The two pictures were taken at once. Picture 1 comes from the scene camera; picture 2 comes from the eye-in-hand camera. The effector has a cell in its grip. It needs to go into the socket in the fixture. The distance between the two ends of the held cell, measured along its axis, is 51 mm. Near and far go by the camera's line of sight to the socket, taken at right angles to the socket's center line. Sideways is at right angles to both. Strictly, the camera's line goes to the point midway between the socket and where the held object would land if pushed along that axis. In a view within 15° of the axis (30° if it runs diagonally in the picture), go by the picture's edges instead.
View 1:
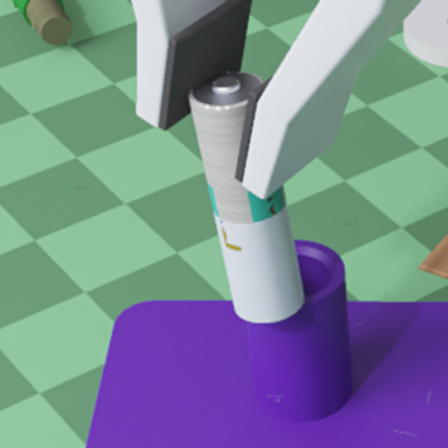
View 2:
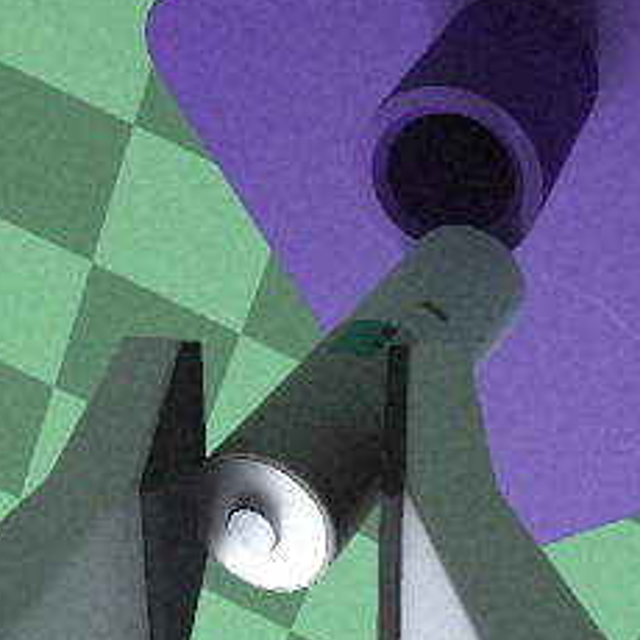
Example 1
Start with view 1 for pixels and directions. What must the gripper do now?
Tilt the cell's rear end 4° right and 5° toward the camera, pivoting on its tip. Shift the cell 5.5 mm right and 10.9 mm away from the camera. Then guide it straight in.
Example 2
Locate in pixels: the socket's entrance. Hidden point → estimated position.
(293, 271)
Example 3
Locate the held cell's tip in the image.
(269, 303)
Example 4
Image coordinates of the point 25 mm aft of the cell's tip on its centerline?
(249, 201)
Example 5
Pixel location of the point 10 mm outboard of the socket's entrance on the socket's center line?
(290, 234)
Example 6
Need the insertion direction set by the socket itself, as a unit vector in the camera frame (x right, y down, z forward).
[-0.06, 0.72, 0.69]
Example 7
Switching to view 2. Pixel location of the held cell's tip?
(466, 281)
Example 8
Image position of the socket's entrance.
(446, 179)
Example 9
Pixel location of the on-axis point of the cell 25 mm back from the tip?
(376, 386)
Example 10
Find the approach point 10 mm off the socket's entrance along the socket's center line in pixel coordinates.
(422, 217)
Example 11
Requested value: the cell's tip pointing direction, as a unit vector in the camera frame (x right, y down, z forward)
[0.34, -0.40, 0.85]
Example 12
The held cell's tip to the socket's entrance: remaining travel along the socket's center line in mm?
0.9 mm
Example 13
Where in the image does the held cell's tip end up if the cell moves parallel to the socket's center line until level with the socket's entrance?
(468, 278)
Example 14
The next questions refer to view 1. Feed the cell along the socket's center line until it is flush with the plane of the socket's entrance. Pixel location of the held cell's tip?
(270, 306)
